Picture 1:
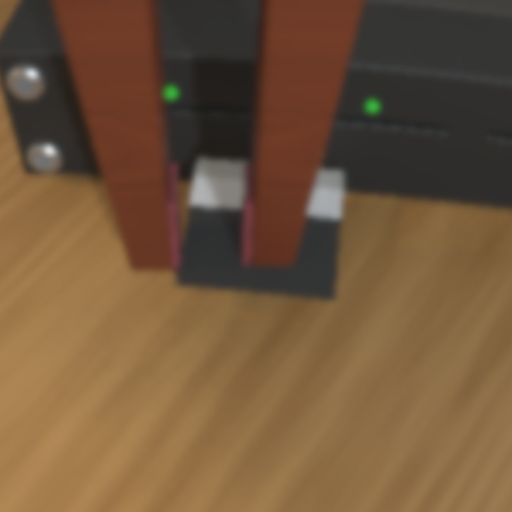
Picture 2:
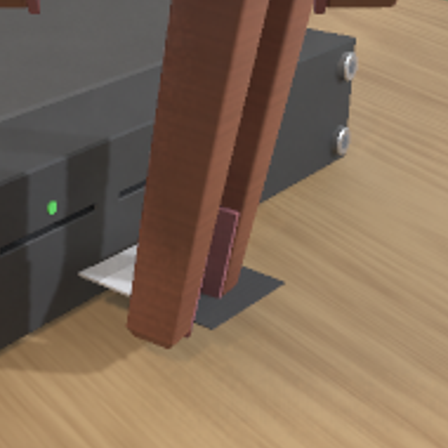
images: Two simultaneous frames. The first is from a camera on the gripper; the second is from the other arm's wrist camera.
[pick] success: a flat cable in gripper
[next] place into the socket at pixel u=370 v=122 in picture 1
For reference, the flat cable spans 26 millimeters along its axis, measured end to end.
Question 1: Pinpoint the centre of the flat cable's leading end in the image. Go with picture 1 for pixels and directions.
[270, 165]
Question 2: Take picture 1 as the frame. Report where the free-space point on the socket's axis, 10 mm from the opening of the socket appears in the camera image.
[369, 164]
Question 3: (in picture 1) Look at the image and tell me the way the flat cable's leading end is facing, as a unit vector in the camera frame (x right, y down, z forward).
[0.13, -0.89, 0.45]
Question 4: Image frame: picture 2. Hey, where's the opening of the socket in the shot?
[160, 177]
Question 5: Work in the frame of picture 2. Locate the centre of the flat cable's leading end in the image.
[120, 253]
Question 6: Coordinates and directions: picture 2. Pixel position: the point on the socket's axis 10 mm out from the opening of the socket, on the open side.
[208, 189]
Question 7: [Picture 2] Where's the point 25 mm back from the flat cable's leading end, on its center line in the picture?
[246, 303]
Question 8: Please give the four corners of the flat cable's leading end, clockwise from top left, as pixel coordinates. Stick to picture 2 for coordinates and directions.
[81, 272], [157, 234], [157, 236], [80, 274]
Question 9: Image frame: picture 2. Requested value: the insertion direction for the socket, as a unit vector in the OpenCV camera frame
[-0.85, -0.22, 0.48]
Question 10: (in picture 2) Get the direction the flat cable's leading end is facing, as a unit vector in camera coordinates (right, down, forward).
[-0.84, -0.31, 0.45]
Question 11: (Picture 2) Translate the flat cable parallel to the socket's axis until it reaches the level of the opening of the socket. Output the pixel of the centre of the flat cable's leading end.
[107, 249]
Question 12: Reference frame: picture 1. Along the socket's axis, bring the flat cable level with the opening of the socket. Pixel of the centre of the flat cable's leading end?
[272, 154]
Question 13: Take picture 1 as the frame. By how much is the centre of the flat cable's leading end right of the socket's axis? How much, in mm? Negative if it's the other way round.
-15.8
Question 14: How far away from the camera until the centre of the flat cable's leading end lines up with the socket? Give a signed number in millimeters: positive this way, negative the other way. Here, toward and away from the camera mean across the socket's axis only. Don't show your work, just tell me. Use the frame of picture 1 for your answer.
-9.0
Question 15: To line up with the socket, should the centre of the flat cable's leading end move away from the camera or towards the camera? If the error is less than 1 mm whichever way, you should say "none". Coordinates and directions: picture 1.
Towards
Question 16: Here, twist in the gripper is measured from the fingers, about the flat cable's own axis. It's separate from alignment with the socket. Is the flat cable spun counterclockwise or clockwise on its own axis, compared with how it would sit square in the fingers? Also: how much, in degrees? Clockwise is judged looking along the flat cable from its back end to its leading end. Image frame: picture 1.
Counterclockwise, 1°
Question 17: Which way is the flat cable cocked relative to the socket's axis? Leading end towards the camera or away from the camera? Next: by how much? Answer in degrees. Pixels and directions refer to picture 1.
Towards, 5°
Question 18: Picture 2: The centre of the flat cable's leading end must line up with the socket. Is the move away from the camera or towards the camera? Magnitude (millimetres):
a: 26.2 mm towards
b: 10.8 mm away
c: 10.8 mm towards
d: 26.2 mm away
b
